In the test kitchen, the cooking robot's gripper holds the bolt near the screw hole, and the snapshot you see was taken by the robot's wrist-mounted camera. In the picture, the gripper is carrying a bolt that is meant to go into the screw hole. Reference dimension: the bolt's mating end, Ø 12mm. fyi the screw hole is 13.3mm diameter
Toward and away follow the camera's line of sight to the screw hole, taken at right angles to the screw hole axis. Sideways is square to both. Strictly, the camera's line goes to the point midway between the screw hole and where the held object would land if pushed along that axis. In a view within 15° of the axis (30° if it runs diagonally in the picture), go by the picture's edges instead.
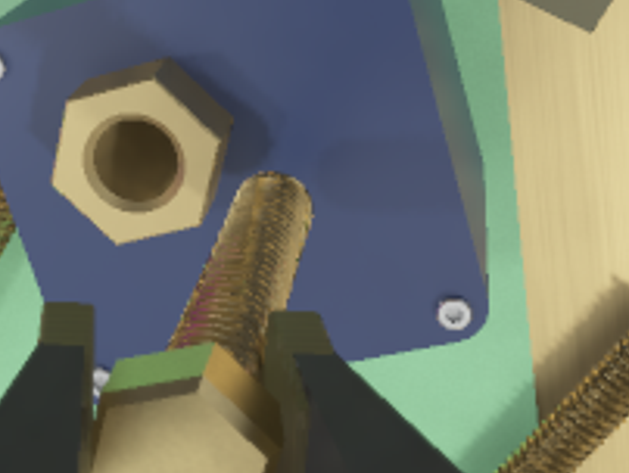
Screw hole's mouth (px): x=133, y=163
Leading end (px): x=274, y=207
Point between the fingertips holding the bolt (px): x=178, y=364
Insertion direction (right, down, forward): [0.24, -0.35, 0.91]
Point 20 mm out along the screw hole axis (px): x=101, y=208
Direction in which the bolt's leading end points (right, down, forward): [0.24, -0.36, 0.90]
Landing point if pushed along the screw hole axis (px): x=276, y=203
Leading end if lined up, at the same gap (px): x=131, y=167
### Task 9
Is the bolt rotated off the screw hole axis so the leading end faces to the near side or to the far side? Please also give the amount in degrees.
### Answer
0°
